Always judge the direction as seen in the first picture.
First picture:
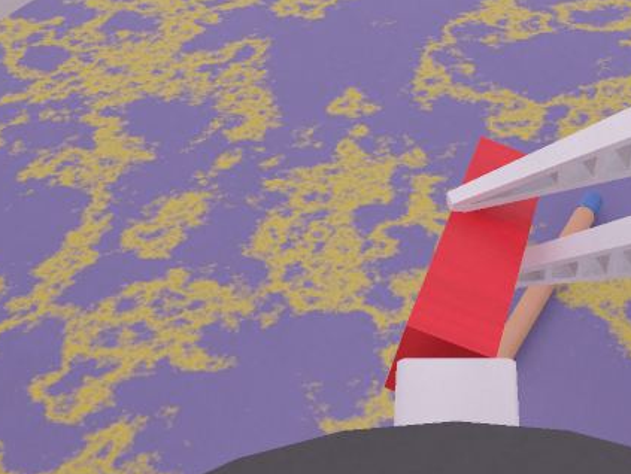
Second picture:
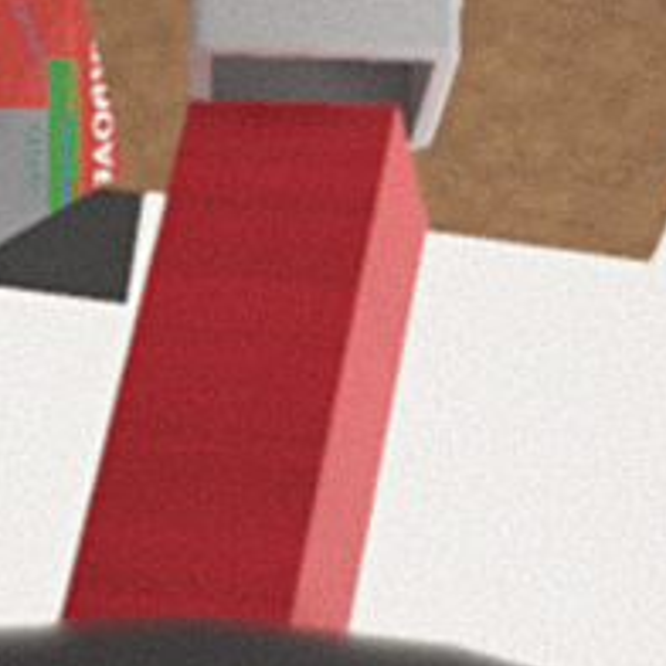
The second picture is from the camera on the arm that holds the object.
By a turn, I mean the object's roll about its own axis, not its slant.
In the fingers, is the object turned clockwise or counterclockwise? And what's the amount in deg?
Clockwise, 15°

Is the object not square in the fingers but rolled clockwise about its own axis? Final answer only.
Yes
